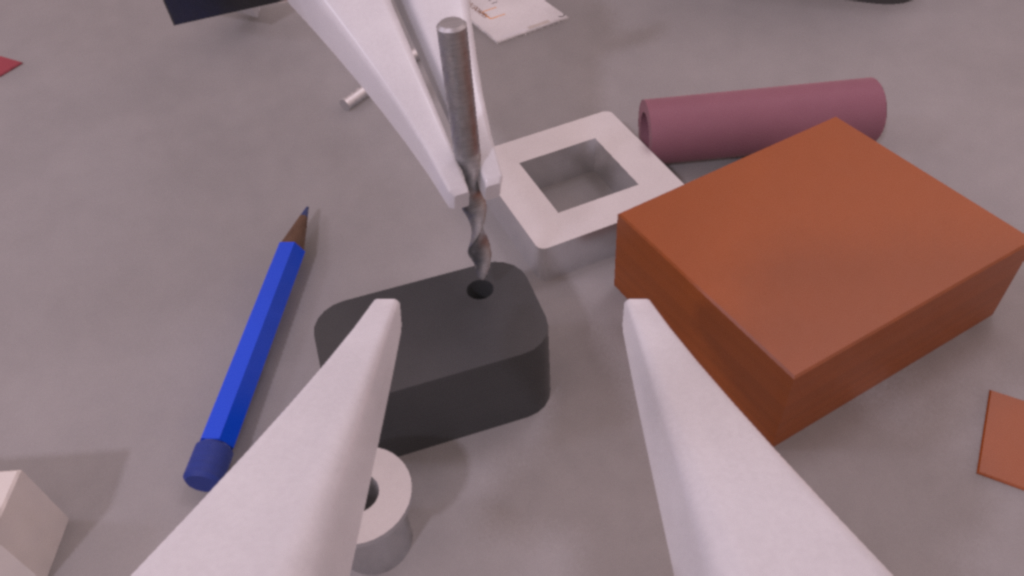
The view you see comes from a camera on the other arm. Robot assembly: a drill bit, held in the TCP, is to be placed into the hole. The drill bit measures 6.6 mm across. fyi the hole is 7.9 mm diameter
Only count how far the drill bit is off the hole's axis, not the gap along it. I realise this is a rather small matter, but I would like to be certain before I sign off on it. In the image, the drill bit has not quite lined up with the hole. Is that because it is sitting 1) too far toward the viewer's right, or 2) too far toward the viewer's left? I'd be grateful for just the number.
1
